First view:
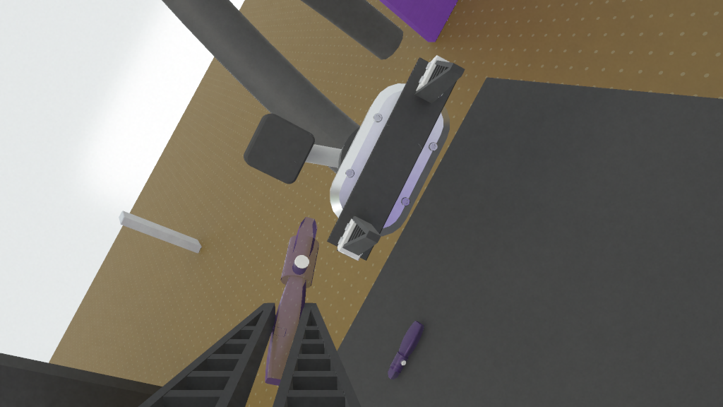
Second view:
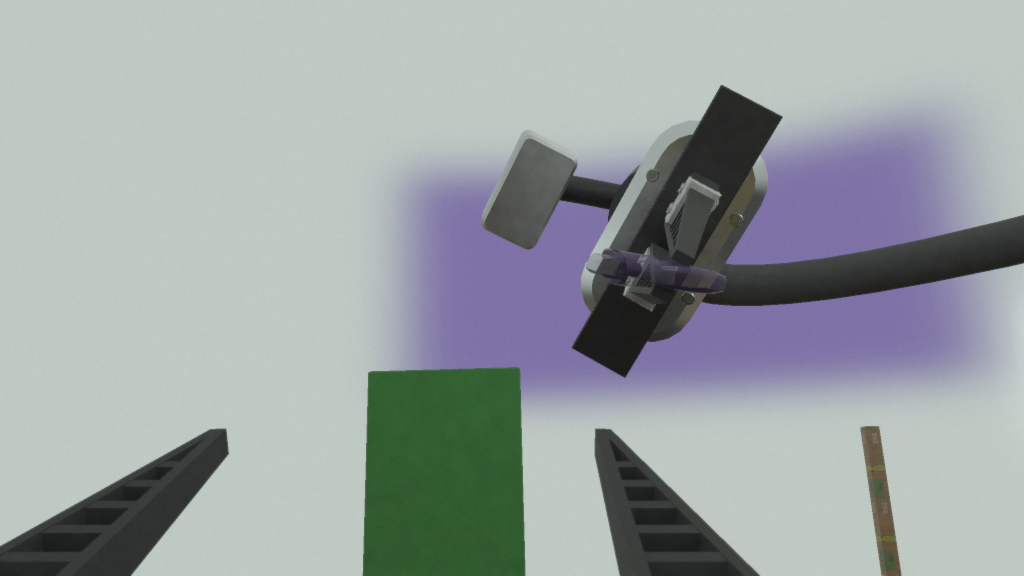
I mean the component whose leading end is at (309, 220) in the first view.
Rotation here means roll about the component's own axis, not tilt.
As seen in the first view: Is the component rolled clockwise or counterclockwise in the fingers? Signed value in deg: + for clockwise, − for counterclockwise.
16

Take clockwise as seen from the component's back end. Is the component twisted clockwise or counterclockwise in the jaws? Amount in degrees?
Clockwise, 16°

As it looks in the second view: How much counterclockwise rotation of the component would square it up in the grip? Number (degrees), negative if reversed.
-16

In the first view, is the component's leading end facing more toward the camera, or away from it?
Away

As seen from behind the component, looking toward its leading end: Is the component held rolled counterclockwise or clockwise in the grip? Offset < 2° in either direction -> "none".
Clockwise
